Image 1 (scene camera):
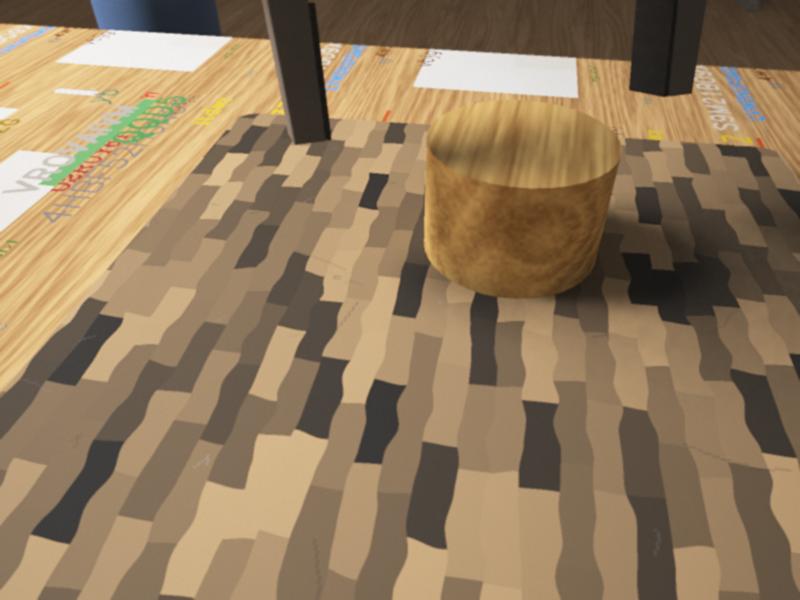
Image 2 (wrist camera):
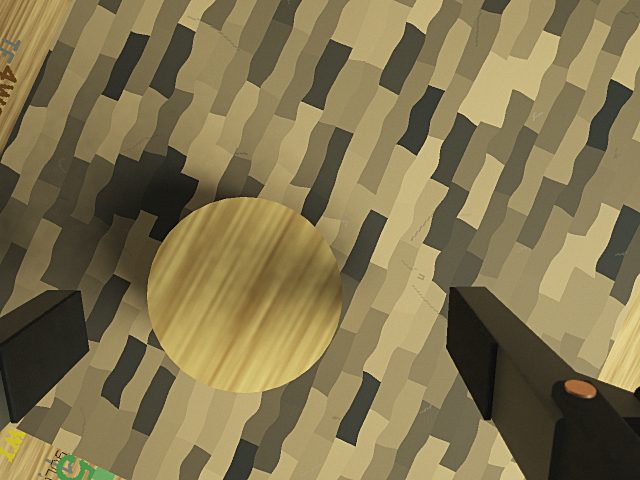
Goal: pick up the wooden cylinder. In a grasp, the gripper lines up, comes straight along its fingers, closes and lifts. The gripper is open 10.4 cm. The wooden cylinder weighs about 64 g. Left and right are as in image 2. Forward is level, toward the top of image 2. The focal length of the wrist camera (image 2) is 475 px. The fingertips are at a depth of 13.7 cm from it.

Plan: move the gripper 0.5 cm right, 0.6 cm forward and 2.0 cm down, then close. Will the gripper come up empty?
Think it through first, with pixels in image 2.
Open fingertips: (130, 292) and (446, 289)
Their height above the table: 2.6 cm
Way in: clear.
The fingers overlap it by 1.6 cm from their tips.
Width at the pads: 5.8 cm
Once gripped, the pads press on it head-on.
Weight: about 64 g
Center of mass: (254, 288)
The pads can hold that.
Answer: No
